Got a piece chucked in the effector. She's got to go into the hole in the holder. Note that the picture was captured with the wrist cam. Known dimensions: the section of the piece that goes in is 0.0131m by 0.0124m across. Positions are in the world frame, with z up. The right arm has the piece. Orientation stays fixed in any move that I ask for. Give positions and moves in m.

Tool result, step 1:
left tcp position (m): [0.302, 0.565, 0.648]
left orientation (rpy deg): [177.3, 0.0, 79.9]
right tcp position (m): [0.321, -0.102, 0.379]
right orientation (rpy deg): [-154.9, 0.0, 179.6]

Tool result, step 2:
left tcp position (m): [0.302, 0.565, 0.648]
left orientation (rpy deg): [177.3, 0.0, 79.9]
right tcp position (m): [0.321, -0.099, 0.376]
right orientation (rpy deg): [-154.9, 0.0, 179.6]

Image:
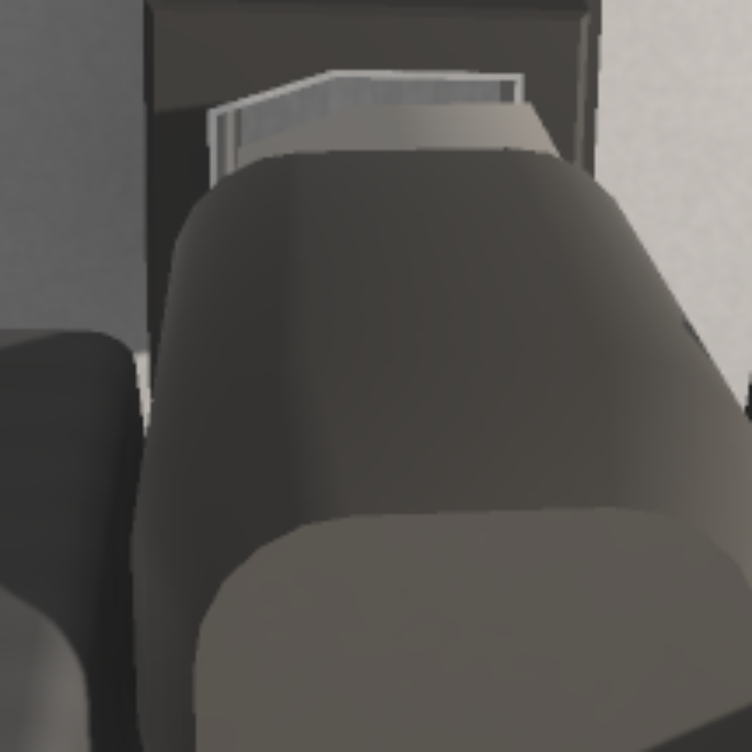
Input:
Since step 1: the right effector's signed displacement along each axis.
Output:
[0.000, 0.003, -0.003]
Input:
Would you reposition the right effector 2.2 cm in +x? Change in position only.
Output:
[0.022, 0.000, 0.000]
